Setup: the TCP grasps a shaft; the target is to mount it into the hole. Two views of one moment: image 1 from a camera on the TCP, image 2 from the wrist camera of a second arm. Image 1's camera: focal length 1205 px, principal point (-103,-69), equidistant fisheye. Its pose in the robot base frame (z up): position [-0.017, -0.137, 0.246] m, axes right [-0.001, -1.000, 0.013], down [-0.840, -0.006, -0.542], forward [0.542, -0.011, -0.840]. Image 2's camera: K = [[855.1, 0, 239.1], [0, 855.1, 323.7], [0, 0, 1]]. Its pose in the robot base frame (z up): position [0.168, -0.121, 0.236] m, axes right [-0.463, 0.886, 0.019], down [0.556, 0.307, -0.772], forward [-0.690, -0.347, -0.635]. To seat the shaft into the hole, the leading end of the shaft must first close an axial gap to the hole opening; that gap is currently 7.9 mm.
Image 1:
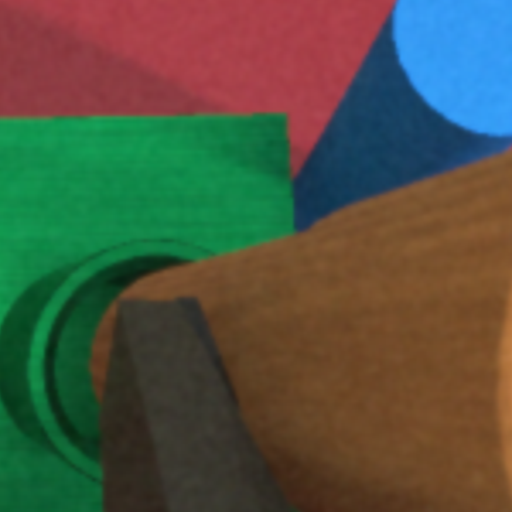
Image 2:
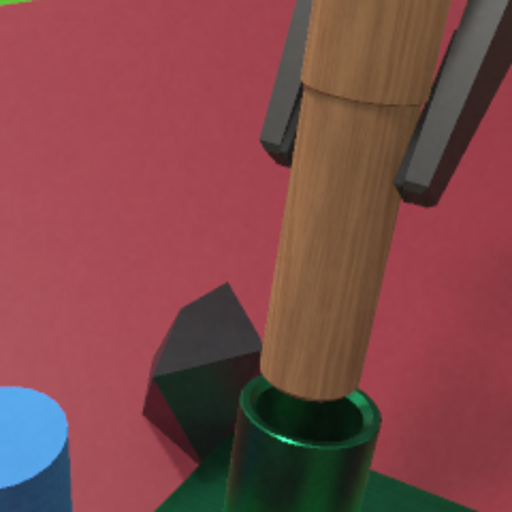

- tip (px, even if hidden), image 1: (181,361)
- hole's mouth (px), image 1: (155,366)
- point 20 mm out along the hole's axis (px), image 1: (190,369)
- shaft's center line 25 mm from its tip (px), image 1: (232,364)
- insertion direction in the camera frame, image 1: [-0.01, 0.33, 0.94]
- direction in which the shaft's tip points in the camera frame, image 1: [-0.01, 0.33, 0.94]
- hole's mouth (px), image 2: (311,405)
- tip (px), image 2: (308,378)
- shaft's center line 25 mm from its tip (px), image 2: (325,290)
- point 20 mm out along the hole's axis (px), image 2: (324,337)
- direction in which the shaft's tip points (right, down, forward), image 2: [-0.13, 0.88, 0.46]
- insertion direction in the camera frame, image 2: [-0.13, 0.88, 0.46]
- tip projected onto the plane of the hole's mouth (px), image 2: (303,404)
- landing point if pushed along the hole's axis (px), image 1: (168,360)

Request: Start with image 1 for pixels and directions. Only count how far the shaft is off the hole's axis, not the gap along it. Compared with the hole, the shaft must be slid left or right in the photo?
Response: Left
